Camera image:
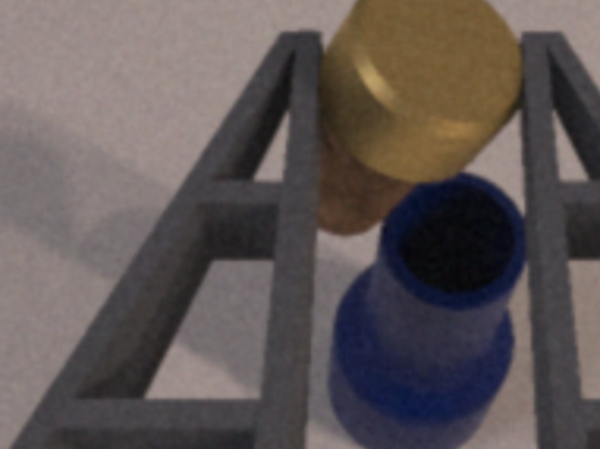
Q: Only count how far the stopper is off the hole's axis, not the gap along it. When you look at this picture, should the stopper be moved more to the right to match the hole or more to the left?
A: right
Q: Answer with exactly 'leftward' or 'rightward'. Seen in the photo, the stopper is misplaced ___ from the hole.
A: leftward
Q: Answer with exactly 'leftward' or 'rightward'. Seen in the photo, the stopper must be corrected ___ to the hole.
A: rightward
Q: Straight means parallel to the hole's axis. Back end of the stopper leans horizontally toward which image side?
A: Right
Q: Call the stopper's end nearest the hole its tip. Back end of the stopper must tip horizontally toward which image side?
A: Left
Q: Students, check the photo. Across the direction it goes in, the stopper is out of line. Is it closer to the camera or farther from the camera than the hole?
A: Farther
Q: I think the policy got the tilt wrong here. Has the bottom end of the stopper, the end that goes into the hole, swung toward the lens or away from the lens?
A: toward
